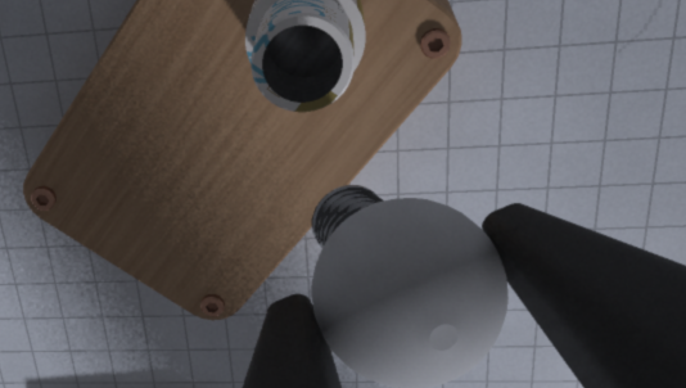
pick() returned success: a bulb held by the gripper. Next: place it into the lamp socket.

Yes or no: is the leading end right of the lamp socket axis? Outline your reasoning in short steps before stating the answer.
Leading end at (347, 219), lamp socket at (302, 64)
Gap along the axis ≈ 10.8 mm
Pushed straight in, it lands at (347, 188)
Its miss has a component of 48.2 px right
Scale that way ≈ 6.3 px/mm
Offset = 48.2 / 6.3 = 7.7 mm
=> yes
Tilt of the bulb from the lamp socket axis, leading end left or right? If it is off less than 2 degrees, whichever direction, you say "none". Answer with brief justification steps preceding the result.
Leading end at (347, 219)
30 mm back along its center line: (417, 304)
If it were straight, that would be at (350, 331)
The difference has a component of 65.5 px right
At about 8.18 px/mm, that's 65.5 / 8.18 = 8.0 mm
Its rear end leans asin(8.0 / 30) = 15° that way, so its leading end points left
=> left
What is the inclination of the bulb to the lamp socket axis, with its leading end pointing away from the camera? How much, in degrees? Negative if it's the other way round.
7
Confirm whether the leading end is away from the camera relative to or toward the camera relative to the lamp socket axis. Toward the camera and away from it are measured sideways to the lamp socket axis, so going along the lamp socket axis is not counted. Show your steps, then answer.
Leading end at (347, 219), lamp socket at (302, 64)
Gap along the axis ≈ 10.8 mm
Pushed straight in, it lands at (347, 188)
Its miss has a component of 123.4 px away from the camera
Scale that way ≈ 5.8 px/mm
Offset = 123.4 / 5.8 = 21.3 mm
=> away
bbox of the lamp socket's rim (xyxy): [262, 25, 342, 102]
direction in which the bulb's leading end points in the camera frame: [-0.12, -0.37, 0.92]
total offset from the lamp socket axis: 22.6 mm
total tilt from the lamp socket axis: 17 degrees
